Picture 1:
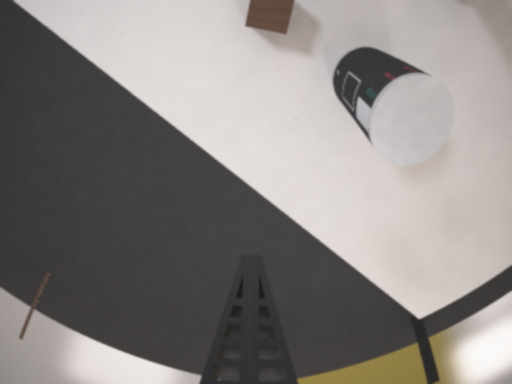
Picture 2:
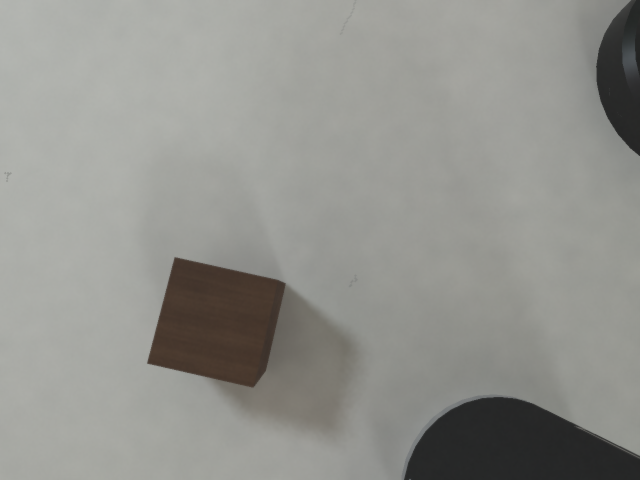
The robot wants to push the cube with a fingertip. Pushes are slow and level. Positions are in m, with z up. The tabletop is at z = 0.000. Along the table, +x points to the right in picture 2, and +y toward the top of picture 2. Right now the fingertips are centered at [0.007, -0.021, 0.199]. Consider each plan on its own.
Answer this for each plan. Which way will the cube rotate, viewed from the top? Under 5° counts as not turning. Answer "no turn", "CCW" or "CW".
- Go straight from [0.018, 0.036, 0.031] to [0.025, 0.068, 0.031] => CCW
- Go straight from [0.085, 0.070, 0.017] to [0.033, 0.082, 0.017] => CCW
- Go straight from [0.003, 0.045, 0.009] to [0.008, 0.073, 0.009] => CW
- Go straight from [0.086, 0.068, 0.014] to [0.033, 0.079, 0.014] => CCW
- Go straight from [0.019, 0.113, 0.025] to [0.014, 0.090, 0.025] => CCW
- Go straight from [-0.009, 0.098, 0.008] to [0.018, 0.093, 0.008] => CW
